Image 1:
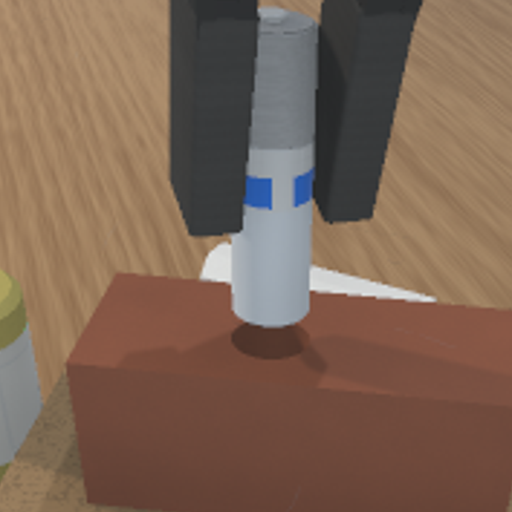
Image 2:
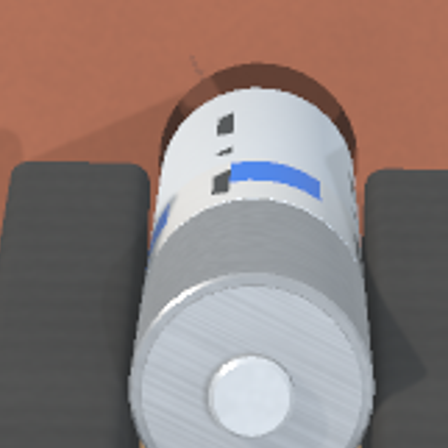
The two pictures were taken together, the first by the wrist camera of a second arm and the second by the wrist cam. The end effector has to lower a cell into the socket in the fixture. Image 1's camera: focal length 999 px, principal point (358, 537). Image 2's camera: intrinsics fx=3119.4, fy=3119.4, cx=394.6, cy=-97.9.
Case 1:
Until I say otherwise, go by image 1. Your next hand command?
It's lined up and straight, so slide it straight in.
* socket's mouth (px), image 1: (270, 338)
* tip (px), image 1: (270, 308)
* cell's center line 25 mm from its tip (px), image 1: (271, 178)
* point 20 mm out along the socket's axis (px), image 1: (271, 240)
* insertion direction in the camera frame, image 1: [-0.06, 0.74, 0.67]
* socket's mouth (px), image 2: (258, 160)
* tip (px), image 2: (257, 181)
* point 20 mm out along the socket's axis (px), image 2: (256, 228)
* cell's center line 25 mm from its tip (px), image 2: (255, 274)
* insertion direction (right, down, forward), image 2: [-0.04, -0.16, 0.99]
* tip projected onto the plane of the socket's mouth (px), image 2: (258, 160)
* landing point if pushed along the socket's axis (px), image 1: (270, 338)
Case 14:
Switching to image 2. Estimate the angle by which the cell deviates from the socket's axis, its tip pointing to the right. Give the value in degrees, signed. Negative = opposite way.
0.0
